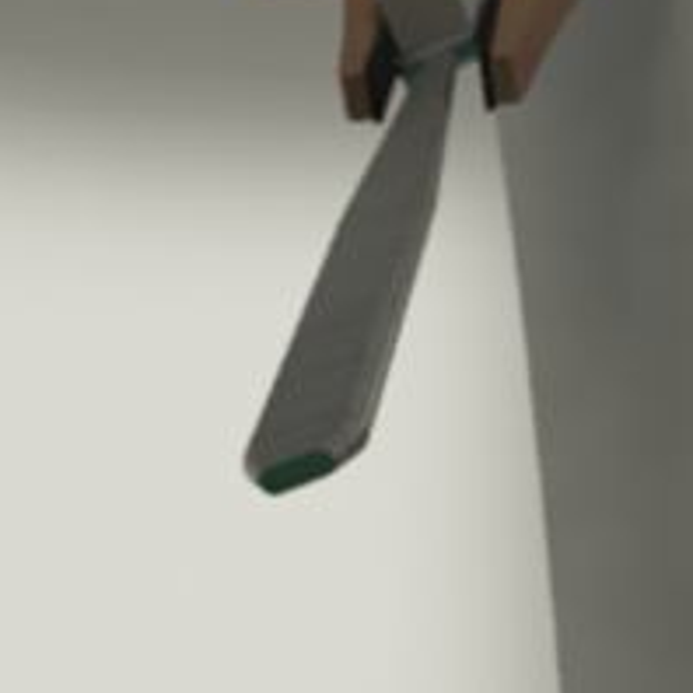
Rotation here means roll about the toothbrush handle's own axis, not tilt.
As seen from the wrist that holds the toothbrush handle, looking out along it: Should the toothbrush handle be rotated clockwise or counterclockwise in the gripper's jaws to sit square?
counterclockwise

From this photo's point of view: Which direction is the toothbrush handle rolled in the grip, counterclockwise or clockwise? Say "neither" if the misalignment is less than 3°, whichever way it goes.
counterclockwise

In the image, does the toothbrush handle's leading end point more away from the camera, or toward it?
toward

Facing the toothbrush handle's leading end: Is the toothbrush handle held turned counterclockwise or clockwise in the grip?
counterclockwise
